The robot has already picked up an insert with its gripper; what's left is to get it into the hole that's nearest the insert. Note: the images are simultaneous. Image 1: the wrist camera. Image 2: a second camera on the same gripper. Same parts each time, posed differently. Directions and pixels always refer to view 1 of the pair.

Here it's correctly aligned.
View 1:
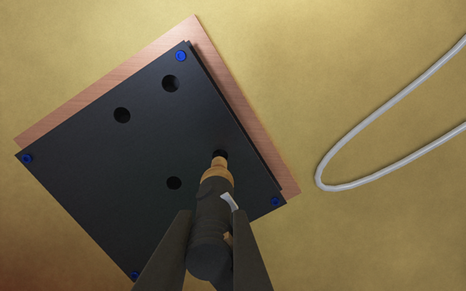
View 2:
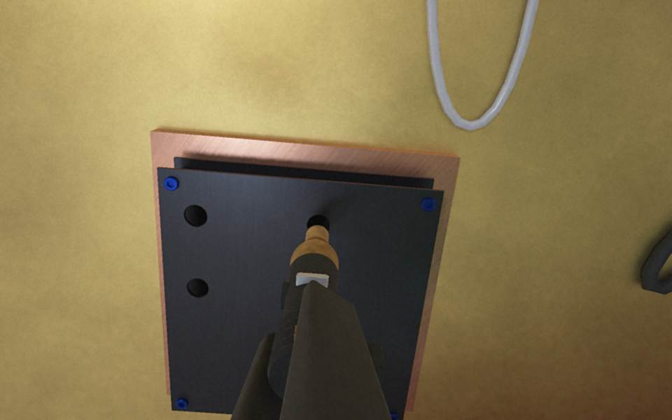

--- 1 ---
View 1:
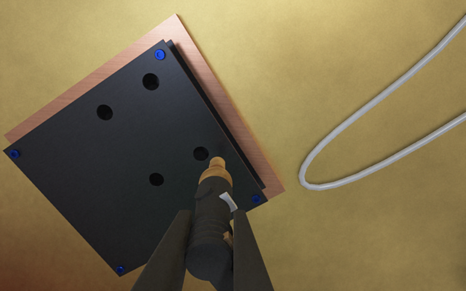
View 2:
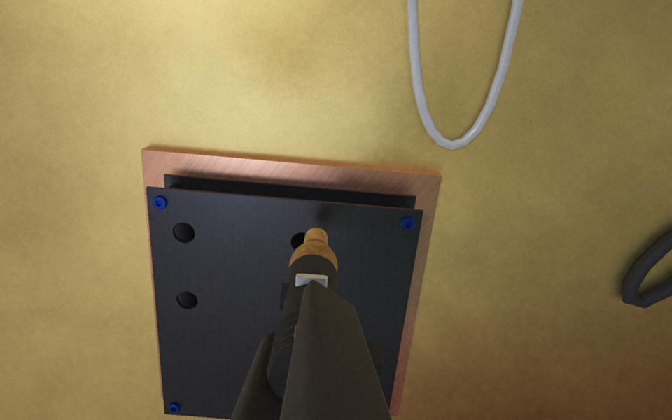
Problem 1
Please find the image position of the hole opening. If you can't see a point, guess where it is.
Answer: (200, 153)
